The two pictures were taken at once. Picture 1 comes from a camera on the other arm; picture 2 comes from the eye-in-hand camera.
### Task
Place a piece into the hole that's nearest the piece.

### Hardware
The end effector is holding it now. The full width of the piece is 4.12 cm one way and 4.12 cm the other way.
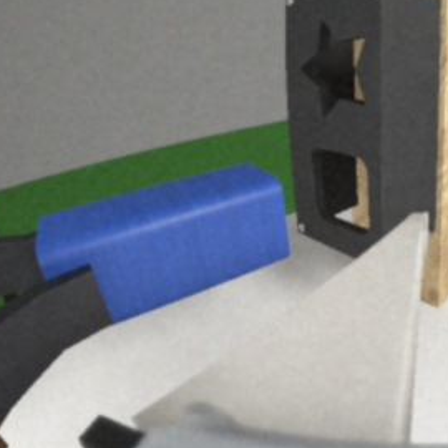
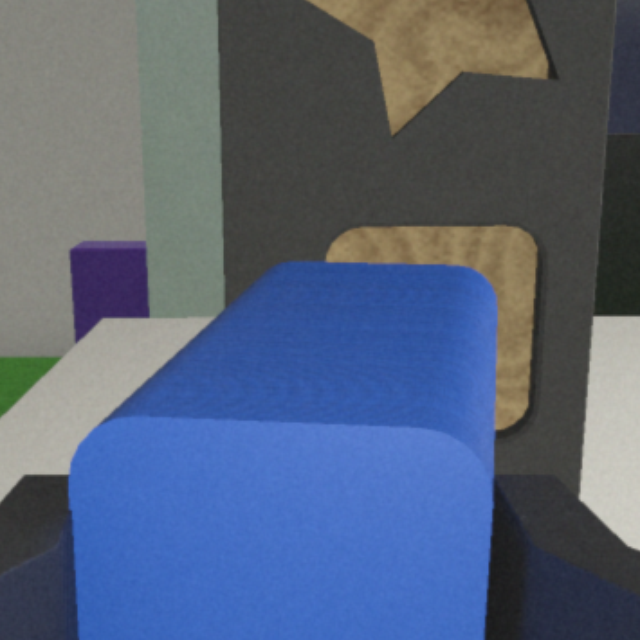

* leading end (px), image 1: (265, 209)
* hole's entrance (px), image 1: (337, 191)
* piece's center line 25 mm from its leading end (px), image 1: (219, 223)
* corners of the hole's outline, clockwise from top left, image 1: (309, 146), (365, 159), (368, 238), (315, 216)
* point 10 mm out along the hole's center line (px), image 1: (323, 196)
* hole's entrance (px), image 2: (431, 336)
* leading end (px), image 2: (370, 385)
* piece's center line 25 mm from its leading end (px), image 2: (355, 421)
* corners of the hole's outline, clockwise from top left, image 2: (324, 228), (545, 226), (532, 440), (324, 440)
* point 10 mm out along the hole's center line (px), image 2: (434, 346)
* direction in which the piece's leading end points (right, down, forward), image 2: [0.17, -0.37, 0.91]
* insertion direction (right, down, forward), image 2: [0.07, -0.37, 0.93]
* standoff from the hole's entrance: 38.0 mm
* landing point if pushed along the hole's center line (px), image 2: (368, 343)
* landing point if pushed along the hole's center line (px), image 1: (322, 188)

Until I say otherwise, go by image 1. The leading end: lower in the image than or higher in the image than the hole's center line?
higher

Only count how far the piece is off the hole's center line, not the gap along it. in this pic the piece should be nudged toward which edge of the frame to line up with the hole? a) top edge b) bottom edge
b

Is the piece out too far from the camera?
Yes

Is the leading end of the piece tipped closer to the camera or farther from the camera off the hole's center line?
closer

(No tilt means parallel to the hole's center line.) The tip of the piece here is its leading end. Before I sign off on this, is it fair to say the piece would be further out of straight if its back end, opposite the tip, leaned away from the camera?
Yes

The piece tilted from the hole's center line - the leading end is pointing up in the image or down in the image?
down

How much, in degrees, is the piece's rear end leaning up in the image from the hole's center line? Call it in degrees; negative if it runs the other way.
+2
